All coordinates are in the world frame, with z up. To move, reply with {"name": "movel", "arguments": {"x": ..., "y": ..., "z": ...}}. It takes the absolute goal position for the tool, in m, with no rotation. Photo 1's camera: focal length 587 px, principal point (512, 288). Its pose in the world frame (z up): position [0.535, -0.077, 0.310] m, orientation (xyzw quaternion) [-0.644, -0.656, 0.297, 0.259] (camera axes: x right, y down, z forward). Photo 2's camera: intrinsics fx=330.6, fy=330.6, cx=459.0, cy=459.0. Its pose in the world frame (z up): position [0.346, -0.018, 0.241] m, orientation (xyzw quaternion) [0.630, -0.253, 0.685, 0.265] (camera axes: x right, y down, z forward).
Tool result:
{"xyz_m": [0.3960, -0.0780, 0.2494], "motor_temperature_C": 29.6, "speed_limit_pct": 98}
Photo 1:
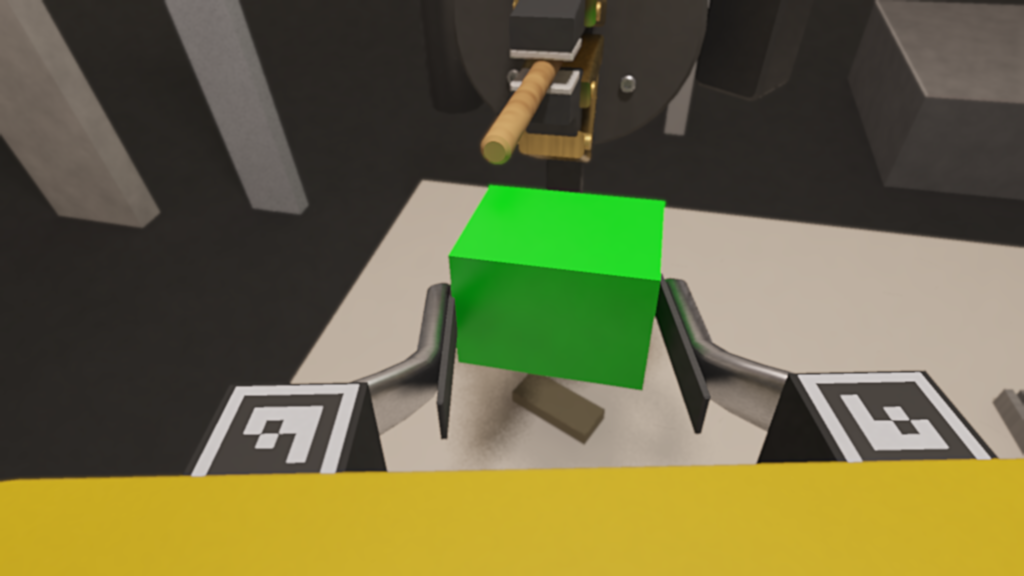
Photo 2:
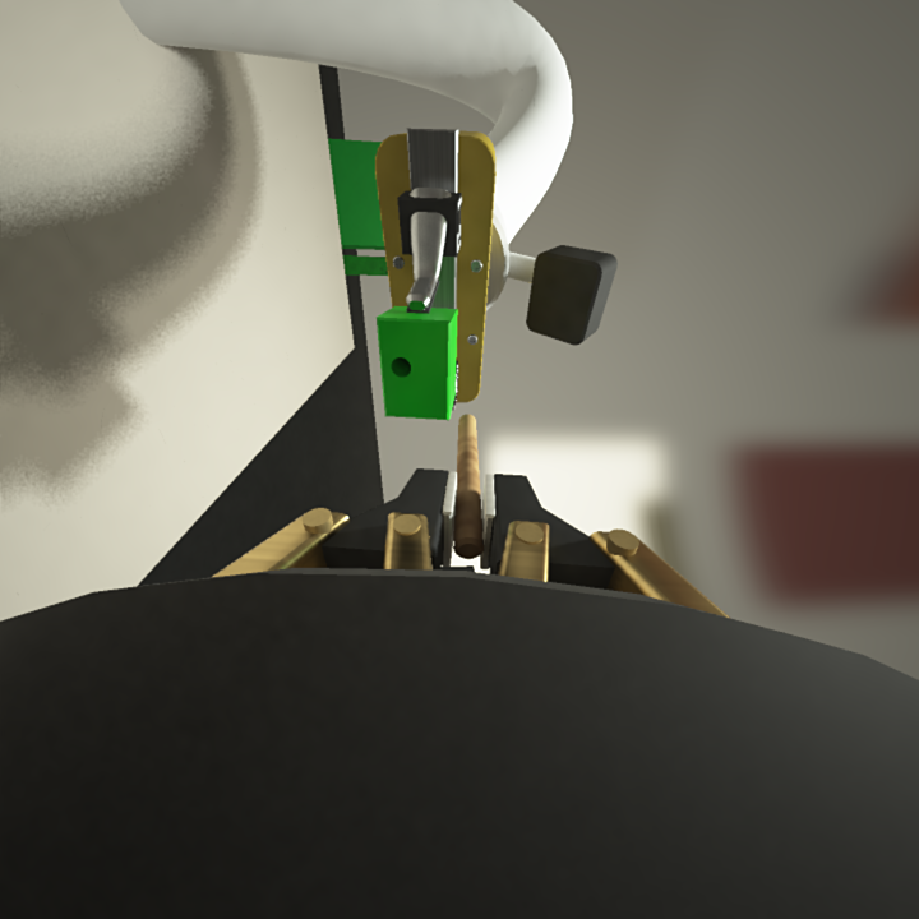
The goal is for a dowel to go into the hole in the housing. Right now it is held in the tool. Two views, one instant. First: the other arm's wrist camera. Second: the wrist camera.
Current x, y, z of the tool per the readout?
[0.3960, -0.0780, 0.2494]
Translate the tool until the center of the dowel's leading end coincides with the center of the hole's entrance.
{"name": "movel", "arguments": {"x": 0.4029, "y": -0.0617, "z": 0.2275}}
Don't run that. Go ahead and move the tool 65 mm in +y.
{"name": "movel", "arguments": {"x": 0.3960, "y": -0.0130, "z": 0.2494}}
